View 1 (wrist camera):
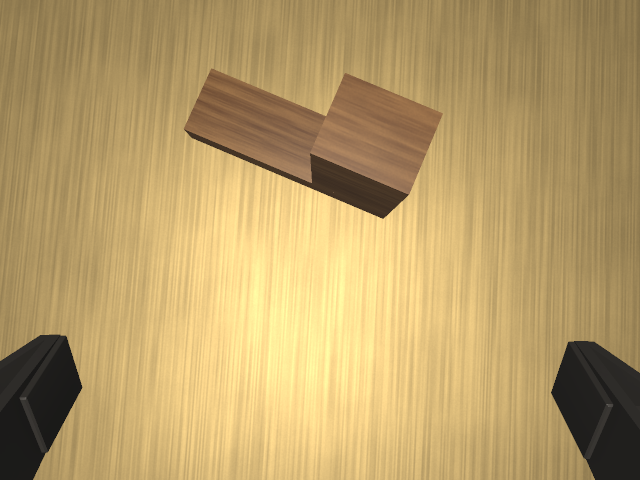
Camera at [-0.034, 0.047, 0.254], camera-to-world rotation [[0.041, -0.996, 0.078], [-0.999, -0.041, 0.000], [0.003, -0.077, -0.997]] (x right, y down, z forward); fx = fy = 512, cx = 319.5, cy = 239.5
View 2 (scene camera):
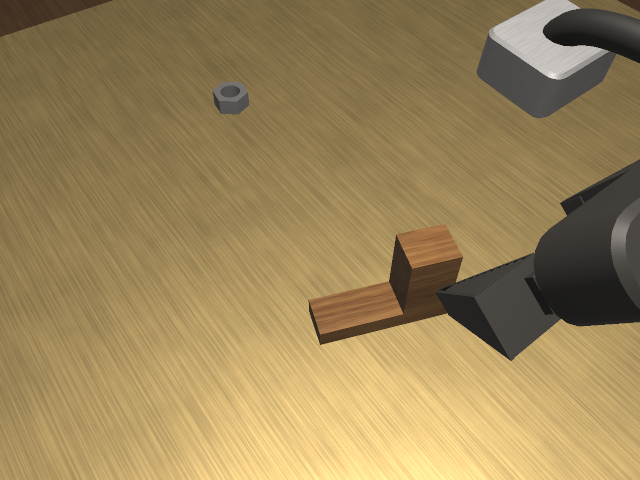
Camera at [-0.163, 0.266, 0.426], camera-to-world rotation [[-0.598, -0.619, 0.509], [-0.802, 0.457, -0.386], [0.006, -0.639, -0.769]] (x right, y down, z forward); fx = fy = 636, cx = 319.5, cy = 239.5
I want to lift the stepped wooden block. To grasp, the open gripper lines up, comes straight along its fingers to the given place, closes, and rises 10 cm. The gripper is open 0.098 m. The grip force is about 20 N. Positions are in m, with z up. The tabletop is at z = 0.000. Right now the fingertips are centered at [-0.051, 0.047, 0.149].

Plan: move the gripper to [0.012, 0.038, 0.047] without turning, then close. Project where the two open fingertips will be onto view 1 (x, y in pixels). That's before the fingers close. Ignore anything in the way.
[225, 168] and [463, 171]

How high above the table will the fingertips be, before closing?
0.047 m

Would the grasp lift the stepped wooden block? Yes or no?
Yes
